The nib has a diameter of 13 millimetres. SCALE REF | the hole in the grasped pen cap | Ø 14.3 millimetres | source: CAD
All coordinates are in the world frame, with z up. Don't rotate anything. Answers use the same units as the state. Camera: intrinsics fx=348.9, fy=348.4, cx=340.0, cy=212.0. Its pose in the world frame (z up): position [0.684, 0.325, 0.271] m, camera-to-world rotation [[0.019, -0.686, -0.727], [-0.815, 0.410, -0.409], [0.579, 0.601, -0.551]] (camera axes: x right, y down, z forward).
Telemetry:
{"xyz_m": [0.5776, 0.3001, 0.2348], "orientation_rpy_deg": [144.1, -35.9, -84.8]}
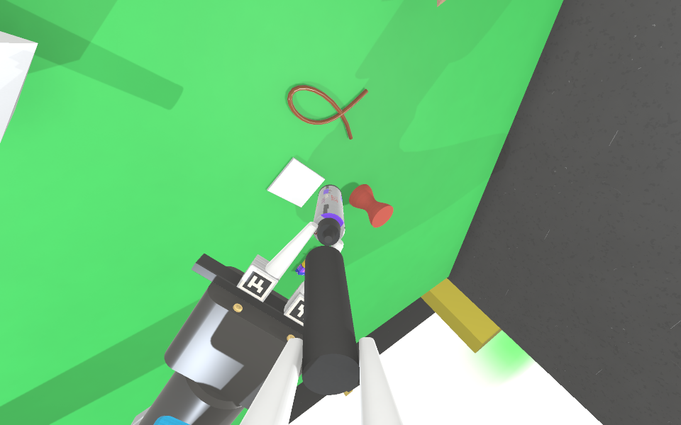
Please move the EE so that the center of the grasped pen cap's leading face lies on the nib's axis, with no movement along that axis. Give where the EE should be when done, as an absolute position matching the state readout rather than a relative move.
[0.5783, 0.2988, 0.2352]
